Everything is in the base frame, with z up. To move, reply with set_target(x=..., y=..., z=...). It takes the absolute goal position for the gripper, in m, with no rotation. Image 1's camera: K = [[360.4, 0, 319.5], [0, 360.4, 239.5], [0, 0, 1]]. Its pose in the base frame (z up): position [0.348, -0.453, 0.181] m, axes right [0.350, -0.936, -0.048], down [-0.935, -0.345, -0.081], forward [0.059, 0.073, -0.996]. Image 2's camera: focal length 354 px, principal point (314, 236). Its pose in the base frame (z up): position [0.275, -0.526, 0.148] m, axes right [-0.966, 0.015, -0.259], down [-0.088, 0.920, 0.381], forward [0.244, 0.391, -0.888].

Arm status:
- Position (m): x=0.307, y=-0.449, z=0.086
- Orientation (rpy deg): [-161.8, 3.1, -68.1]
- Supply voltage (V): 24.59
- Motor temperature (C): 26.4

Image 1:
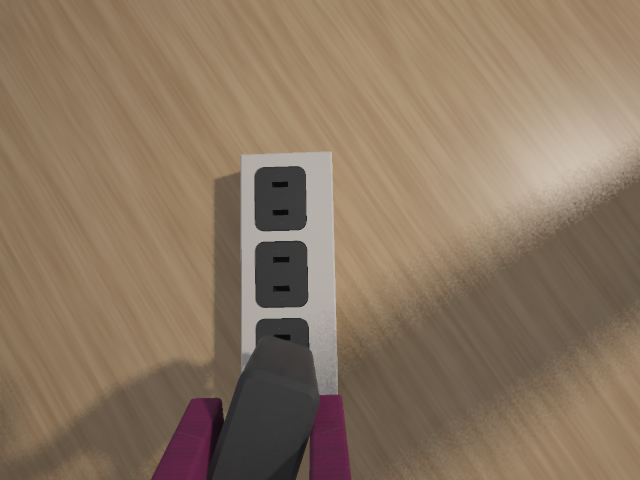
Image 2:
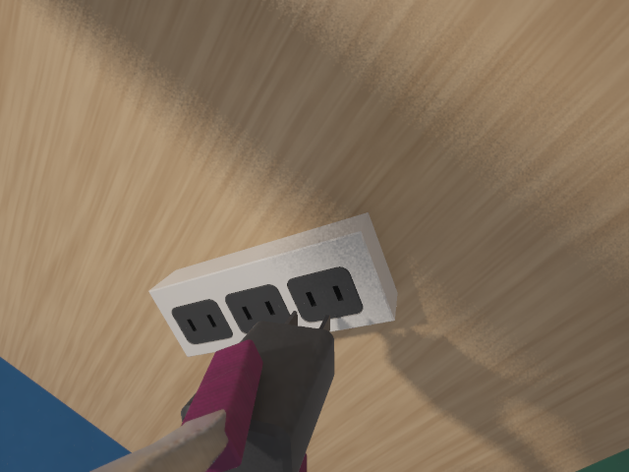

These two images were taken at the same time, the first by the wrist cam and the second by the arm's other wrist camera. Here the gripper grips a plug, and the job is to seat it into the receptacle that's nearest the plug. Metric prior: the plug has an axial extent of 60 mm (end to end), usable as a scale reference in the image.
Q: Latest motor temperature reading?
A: 26.4 C

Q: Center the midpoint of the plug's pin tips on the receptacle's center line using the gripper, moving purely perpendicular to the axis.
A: set_target(x=0.307, y=-0.447, z=0.086)

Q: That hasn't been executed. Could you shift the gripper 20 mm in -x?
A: set_target(x=0.287, y=-0.449, z=0.086)
